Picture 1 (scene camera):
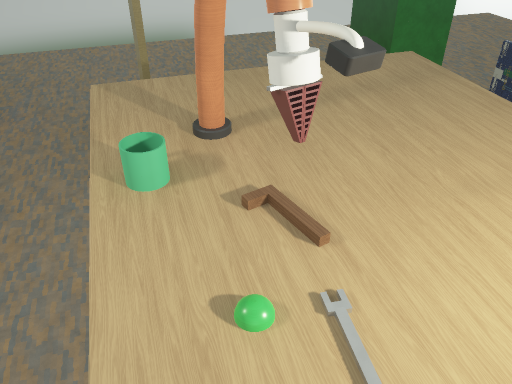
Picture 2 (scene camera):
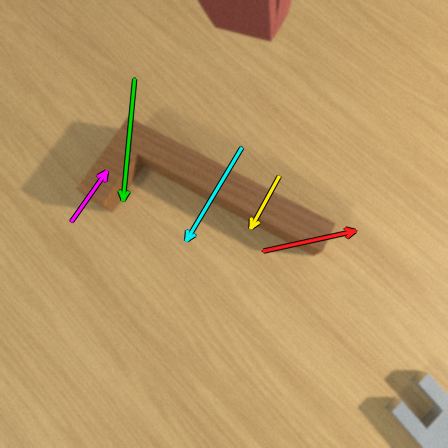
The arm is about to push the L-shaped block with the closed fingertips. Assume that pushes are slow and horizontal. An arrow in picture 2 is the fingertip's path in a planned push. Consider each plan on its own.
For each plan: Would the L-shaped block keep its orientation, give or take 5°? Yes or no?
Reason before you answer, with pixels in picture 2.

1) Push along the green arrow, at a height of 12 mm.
Center of mass: (197, 184)
Path: (134, 79) to (123, 199)
Looking along the push, its line passes 52 mm right of the center of mass.
Pushing on the right turns it counterclockwise.
Answer: No

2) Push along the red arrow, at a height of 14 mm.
Center of mass: (197, 184)
Path: (264, 250) to (354, 231)
Looking along the push, its line passes 58 mm right of the center of mass.
Pushing on the right turns it counterclockwise.
Answer: No
